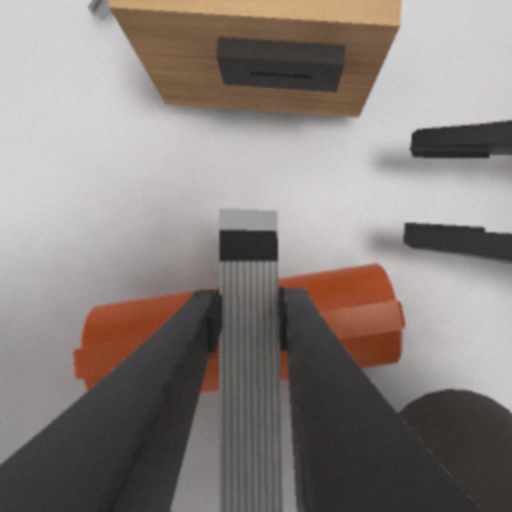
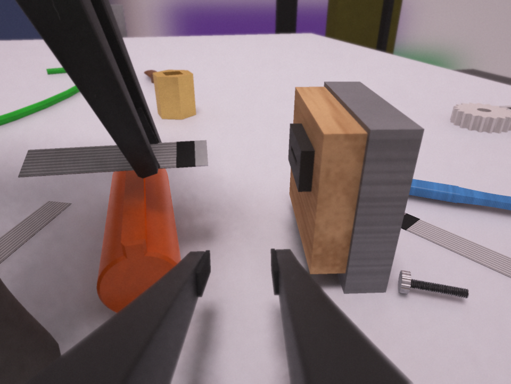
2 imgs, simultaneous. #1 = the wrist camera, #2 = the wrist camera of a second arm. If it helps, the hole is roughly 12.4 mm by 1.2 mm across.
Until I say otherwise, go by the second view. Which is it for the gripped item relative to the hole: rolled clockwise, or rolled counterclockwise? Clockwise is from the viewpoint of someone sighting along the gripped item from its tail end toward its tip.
Clockwise
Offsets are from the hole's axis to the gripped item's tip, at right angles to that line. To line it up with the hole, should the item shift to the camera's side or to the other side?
the camera's side
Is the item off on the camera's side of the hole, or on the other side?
the other side
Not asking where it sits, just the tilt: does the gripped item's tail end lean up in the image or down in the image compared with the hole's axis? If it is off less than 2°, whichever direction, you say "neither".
Down
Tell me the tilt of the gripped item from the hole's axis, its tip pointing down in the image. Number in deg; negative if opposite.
-2
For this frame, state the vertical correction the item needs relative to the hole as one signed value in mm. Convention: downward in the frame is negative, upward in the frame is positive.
-1.3 mm
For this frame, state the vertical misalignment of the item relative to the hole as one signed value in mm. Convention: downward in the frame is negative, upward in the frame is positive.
+1.3 mm
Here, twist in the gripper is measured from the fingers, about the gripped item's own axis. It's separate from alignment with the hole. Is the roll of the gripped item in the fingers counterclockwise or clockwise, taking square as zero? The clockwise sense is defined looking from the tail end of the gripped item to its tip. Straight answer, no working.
Clockwise
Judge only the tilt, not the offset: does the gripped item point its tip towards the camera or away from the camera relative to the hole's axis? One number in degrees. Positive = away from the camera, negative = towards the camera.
5
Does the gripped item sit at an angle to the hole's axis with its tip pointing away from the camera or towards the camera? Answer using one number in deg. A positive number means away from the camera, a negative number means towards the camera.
5
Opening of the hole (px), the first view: [280, 75]
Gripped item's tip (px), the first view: [248, 209]
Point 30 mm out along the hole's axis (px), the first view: [268, 221]
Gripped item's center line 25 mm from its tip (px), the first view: [250, 342]
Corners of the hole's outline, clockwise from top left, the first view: [249, 72], [310, 76], [310, 78], [249, 74]
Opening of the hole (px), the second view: [293, 155]
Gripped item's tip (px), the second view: [207, 152]
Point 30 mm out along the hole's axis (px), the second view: [200, 156]
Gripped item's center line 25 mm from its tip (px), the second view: [128, 157]
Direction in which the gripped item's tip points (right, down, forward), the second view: [0.99, -0.07, 0.12]
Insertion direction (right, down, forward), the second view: [1.00, -0.02, 0.04]
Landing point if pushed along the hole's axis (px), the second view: [292, 151]
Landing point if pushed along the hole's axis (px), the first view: [260, 74]
